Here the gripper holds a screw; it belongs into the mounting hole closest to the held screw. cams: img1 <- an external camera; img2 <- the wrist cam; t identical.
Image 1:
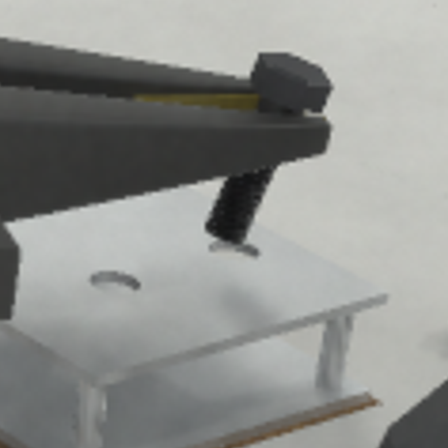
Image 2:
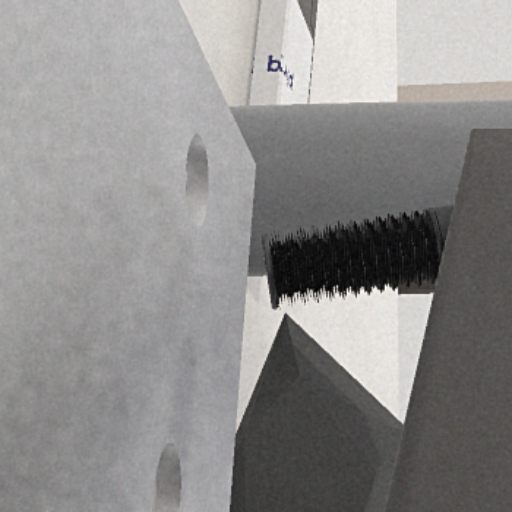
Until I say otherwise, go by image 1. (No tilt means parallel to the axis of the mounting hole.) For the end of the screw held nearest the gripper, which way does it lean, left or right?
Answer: right
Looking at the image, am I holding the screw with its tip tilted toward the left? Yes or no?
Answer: Yes
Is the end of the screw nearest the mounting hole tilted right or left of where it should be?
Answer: left
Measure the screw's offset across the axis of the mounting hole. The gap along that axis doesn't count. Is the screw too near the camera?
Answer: Yes
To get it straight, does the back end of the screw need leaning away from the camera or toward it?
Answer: Toward the camera
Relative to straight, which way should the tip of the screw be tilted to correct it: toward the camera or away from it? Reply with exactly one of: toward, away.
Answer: away
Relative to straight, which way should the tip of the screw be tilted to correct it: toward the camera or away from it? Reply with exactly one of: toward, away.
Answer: away
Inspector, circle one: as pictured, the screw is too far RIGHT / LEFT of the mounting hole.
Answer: Left
